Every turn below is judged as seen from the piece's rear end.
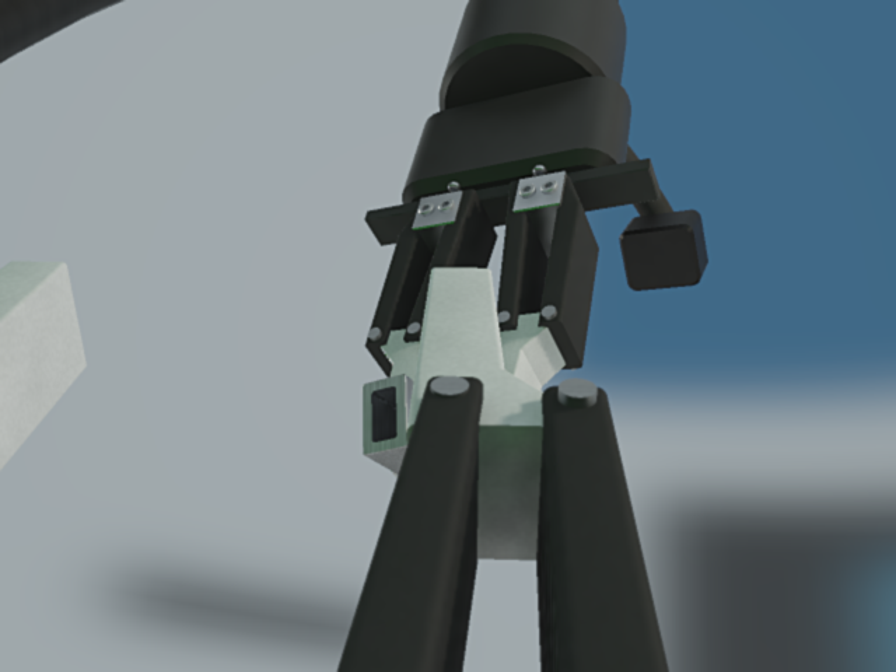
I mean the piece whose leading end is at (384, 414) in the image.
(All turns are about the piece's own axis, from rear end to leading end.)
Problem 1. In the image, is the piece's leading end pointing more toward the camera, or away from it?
Toward

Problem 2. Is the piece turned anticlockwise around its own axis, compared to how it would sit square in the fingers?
No
